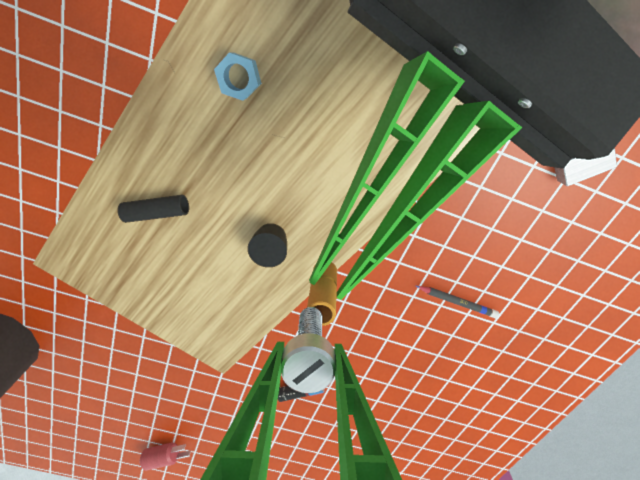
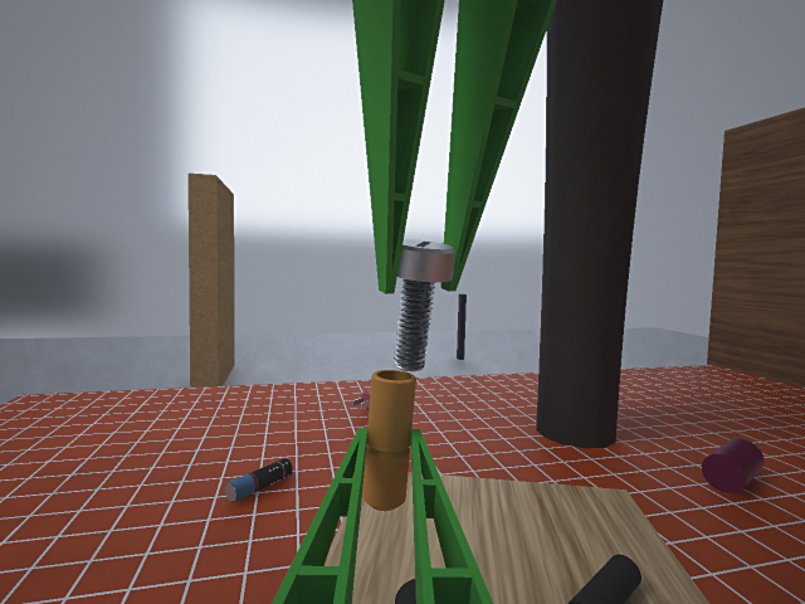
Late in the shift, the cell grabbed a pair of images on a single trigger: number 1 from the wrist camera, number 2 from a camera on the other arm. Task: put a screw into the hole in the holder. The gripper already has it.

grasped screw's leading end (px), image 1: [310, 316]
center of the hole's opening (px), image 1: [320, 314]
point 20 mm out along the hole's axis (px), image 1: [317, 345]
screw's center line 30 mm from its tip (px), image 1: [308, 358]
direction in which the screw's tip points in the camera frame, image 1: [-0.01, -0.28, 0.96]
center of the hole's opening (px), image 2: [394, 375]
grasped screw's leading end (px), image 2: [408, 365]
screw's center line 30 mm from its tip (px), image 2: [420, 269]
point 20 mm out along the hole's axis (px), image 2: [399, 309]
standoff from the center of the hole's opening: 3.1 mm
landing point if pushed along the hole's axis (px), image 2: [407, 375]
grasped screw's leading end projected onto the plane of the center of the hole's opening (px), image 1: [311, 312]

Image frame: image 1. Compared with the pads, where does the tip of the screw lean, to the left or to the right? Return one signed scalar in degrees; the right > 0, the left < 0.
0

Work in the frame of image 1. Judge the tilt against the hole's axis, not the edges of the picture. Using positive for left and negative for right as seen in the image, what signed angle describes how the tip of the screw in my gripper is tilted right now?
3°

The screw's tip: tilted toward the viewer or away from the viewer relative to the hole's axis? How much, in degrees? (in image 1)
away, 8°

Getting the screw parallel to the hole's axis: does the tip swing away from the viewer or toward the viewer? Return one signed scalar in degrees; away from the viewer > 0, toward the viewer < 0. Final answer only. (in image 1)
-8

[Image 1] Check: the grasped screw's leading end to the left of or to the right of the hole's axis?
left

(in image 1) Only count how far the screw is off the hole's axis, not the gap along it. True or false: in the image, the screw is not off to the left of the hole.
False

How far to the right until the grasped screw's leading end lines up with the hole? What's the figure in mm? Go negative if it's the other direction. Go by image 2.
-4.1

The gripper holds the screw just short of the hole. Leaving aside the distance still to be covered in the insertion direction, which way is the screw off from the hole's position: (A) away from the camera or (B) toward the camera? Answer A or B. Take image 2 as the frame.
A

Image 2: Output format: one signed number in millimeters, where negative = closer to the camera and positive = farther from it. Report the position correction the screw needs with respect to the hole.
-1.7
